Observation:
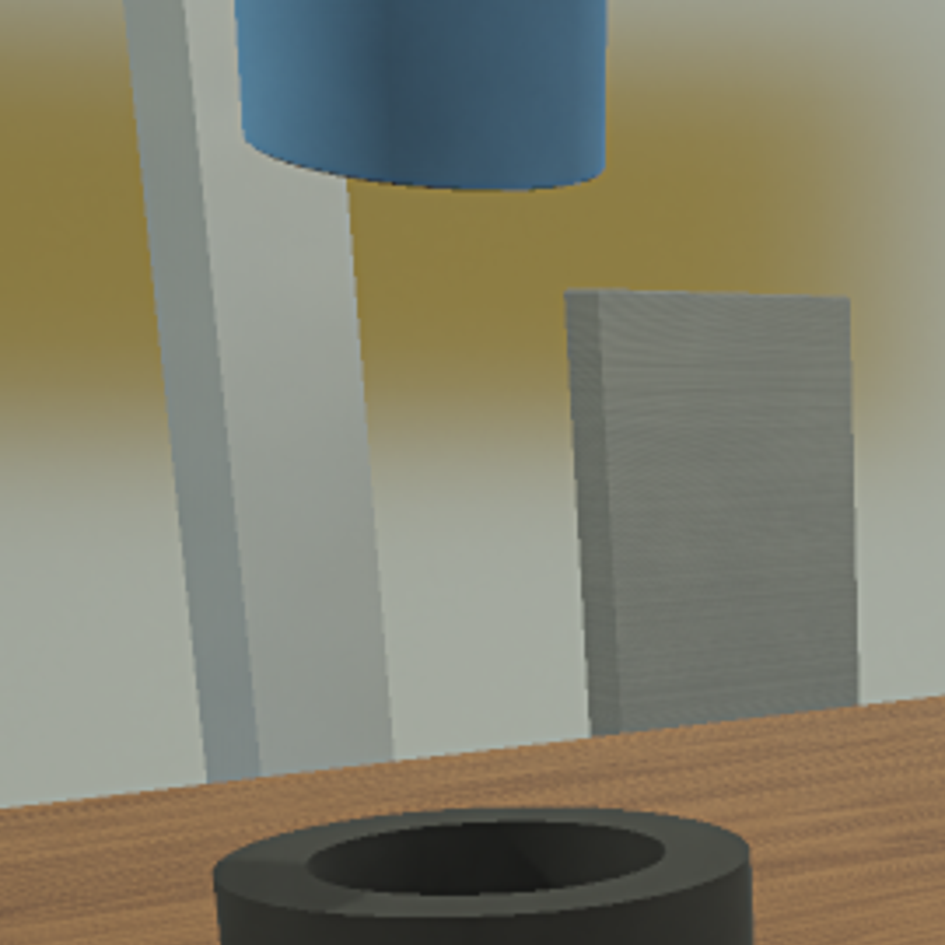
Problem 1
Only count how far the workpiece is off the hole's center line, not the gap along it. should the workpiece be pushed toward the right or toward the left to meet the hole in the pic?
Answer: toward the right

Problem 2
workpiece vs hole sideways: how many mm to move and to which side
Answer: 0.8 mm, right

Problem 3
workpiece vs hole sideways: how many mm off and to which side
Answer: 0.8 mm, left

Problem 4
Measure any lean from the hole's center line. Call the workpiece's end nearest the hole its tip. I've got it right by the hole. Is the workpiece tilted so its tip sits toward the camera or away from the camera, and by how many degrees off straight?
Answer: Tip away from the camera, 15°

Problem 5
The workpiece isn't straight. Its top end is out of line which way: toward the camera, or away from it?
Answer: toward

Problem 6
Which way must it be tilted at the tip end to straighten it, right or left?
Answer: right
